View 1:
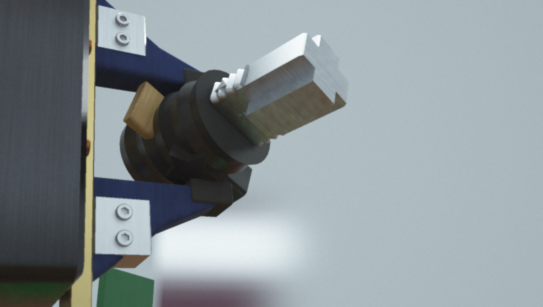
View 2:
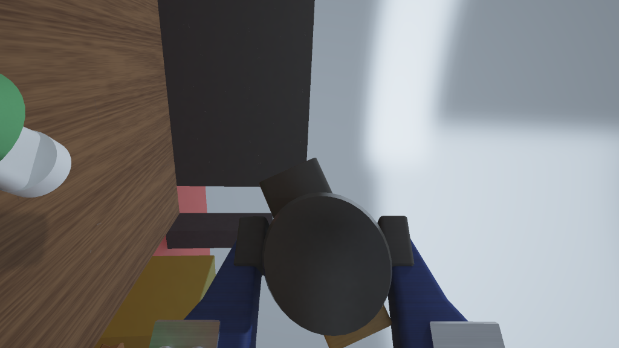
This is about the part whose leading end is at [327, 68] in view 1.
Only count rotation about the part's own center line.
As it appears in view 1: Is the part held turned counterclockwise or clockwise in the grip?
clockwise
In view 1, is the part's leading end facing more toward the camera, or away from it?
toward
